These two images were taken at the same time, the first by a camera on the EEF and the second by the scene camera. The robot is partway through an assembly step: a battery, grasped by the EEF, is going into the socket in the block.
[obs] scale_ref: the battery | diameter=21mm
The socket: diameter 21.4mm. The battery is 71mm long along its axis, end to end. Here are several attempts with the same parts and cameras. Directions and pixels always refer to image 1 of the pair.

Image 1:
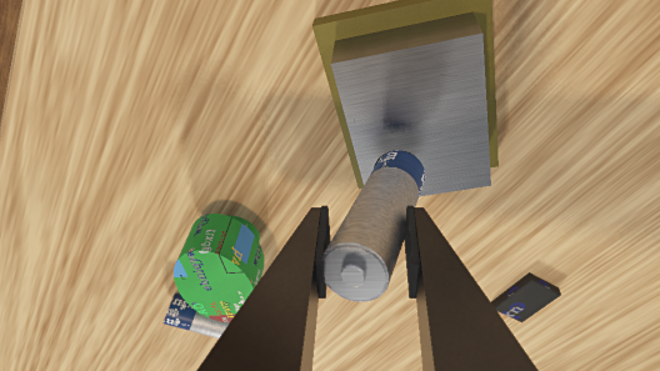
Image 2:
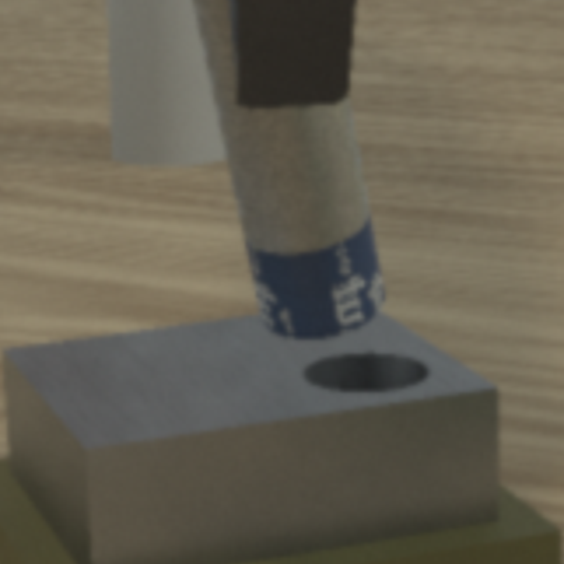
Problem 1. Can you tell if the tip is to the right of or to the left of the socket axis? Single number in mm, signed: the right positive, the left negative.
1.0
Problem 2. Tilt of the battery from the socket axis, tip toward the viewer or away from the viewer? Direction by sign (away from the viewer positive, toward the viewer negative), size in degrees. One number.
12
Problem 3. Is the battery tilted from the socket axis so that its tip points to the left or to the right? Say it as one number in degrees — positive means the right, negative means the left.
13
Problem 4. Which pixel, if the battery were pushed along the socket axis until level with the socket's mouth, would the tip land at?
x=399, y=157

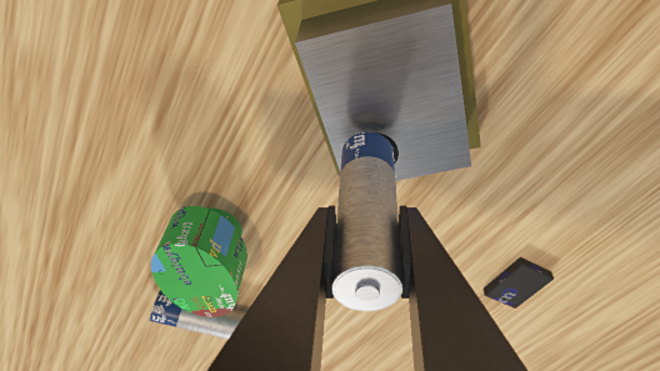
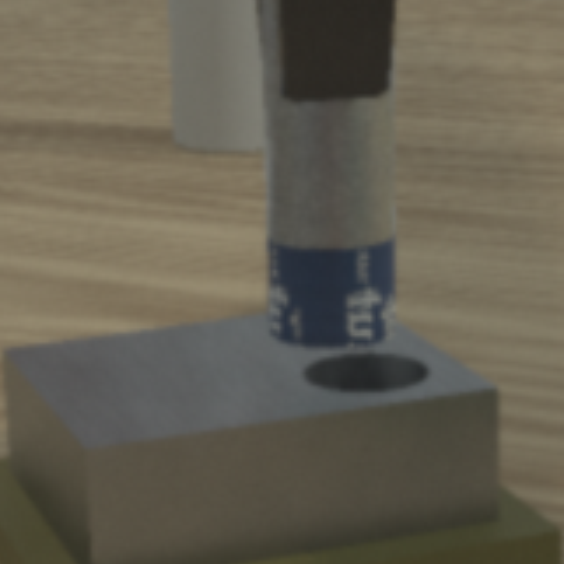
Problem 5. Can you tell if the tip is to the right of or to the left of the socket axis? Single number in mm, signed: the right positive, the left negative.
-2.4
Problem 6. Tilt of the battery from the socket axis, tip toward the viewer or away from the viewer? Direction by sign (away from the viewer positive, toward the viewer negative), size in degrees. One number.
-1
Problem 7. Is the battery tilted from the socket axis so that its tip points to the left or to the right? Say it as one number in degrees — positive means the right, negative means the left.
0
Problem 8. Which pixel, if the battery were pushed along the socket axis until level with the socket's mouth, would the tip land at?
x=367, y=142
